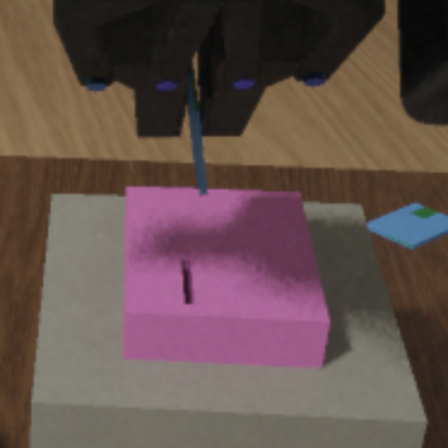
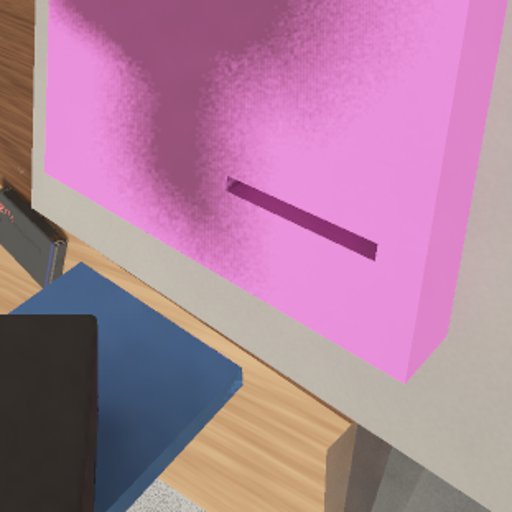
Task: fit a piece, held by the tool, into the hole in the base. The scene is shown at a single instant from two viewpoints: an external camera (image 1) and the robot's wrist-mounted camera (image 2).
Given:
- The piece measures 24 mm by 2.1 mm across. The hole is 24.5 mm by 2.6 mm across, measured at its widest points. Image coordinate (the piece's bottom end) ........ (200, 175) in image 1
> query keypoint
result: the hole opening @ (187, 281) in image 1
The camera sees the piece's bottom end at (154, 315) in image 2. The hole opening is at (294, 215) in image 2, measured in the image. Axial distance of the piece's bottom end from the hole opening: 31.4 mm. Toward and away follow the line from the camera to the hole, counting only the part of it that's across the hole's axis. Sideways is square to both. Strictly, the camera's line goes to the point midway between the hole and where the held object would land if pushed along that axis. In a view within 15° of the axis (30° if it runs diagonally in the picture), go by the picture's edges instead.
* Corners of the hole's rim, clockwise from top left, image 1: (181, 259), (191, 260), (194, 304), (184, 303)
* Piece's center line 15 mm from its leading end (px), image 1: (194, 119)
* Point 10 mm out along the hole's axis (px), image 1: (191, 247)
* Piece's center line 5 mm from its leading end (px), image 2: (121, 343)
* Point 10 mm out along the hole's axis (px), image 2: (253, 239)
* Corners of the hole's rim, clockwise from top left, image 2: (227, 175), (377, 243), (375, 261), (225, 191)
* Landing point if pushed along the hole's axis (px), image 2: (307, 219)
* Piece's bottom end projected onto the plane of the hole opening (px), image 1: (188, 285)

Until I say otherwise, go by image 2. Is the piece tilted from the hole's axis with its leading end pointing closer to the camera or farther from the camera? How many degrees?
8° closer

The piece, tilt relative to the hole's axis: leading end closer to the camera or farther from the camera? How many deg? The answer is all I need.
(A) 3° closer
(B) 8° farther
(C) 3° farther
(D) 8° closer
D

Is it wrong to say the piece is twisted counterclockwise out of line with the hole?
No

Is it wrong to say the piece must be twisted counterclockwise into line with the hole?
Yes

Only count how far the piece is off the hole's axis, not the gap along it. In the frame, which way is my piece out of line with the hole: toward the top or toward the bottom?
bottom

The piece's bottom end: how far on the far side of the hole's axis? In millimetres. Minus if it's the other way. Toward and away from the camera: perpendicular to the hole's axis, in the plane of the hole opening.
-1.5

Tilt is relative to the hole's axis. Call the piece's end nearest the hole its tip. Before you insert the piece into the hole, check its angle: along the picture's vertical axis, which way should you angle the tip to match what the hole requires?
Down

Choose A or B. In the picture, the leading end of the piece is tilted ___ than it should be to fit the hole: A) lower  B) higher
B

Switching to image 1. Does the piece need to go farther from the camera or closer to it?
Farther from the camera, by 2.0 mm.

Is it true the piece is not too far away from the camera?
Yes
